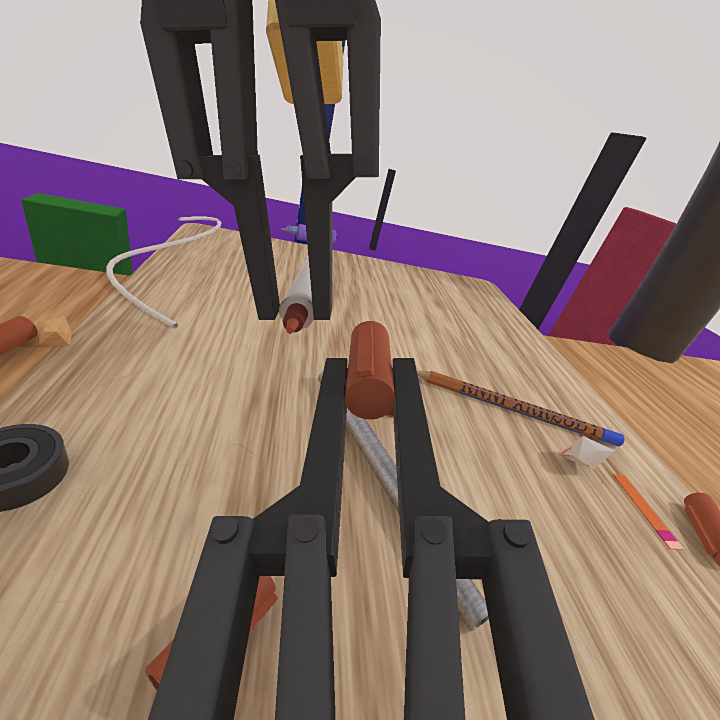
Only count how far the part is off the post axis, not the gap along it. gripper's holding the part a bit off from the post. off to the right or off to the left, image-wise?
to the right

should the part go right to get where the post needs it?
no
